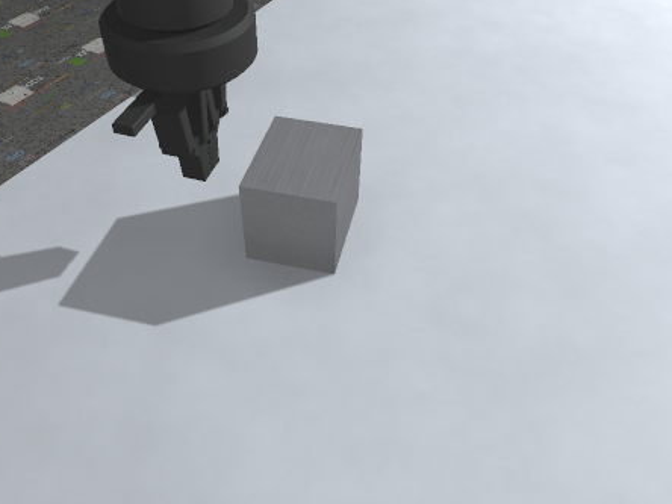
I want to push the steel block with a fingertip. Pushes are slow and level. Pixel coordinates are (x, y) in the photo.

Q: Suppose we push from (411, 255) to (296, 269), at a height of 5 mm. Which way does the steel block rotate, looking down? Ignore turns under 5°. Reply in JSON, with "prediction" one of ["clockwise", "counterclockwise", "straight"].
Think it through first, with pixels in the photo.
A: In the photo, it goes mostly left.
The center of mass is at (304, 193). Projected to the push's height, it's at (304, 221).
The push's line passes below the center of mass.
Pushing left, below the center of mass, turns it clockwise.
Answer: {"prediction": "clockwise"}
